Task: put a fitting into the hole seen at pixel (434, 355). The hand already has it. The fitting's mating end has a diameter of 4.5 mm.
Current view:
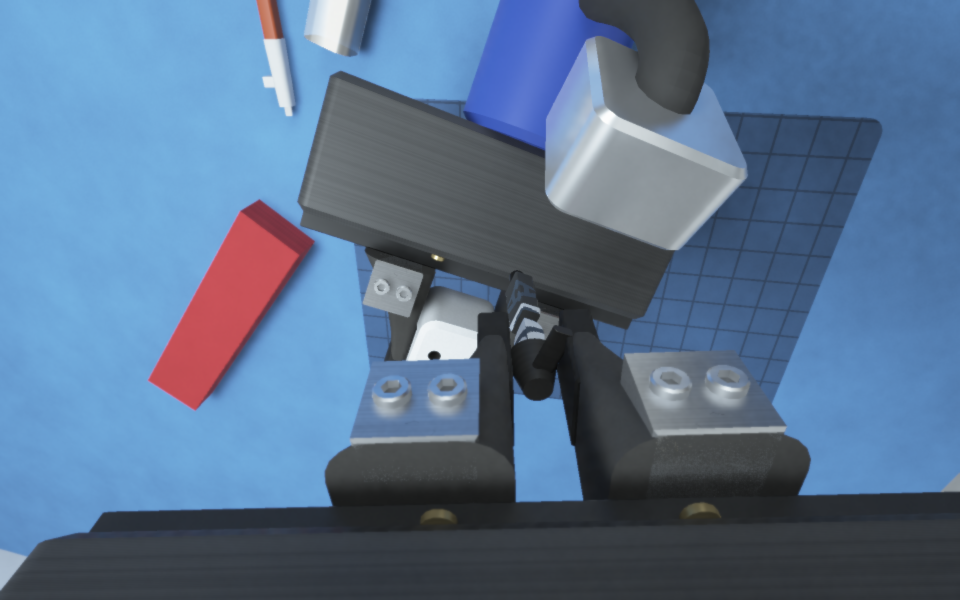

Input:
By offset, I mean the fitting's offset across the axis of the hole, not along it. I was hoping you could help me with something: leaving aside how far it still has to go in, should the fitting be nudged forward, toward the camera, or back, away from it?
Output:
back
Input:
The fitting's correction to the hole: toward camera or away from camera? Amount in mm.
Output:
Away from camera, 45.3 mm.
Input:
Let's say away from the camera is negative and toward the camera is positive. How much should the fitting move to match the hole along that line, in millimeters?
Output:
-45.3 mm
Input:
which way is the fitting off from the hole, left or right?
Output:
right
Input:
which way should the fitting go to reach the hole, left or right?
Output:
left
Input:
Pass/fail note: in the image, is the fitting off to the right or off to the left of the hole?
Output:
Off to the right
